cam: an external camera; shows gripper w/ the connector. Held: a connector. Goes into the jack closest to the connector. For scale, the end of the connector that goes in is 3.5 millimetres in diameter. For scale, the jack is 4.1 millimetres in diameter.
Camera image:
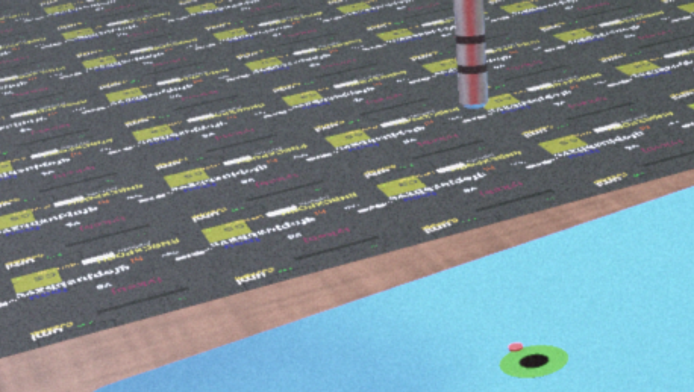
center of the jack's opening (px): (534, 361)
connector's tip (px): (474, 106)
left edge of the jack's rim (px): (518, 363)
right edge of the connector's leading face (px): (484, 105)
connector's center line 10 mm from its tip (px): (469, 22)
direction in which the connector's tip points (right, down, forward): [0.02, 0.93, 0.35]
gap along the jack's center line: 35.4 mm
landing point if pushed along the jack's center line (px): (510, 363)
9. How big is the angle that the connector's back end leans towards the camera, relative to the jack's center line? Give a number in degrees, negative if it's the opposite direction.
-6
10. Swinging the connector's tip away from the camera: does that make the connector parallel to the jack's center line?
yes
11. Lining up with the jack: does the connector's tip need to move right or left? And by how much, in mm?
3.1 mm right
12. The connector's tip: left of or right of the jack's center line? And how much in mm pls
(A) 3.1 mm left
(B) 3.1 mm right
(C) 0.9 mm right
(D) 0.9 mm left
A
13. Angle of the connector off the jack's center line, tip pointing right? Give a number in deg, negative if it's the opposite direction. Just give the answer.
-5
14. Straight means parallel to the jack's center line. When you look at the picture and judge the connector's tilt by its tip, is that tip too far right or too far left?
The tip is too far left.
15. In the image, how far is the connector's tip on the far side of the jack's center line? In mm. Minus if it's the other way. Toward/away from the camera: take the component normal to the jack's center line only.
0.4
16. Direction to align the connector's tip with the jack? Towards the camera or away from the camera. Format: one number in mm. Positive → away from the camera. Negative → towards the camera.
-0.4
